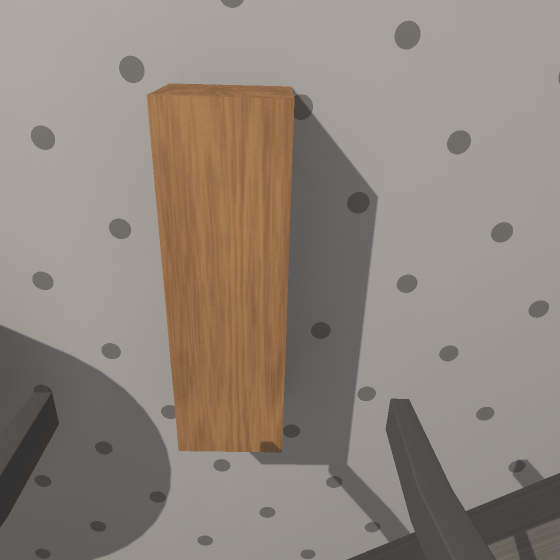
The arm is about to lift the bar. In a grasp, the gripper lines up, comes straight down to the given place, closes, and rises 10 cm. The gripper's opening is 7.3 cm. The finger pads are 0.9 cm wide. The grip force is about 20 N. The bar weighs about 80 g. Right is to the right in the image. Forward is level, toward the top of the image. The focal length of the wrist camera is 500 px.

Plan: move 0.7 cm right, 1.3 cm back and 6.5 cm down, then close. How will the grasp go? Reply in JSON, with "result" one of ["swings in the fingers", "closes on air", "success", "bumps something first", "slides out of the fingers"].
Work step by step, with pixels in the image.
Open fingertips: (157, 311) and (367, 316)
Their height above the table: 1.3 cm
Way in: clear.
The fingers overlap it by 1.7 cm from their tips.
Width at the pads: 3.7 cm
Once gripped, the pads press on it head-on.
Weight: about 80 g
Center of mass: (230, 283), 1.3 cm horizontally from the middle of where it's gripped
The pads can hold that.
Answer: {"result": "success"}
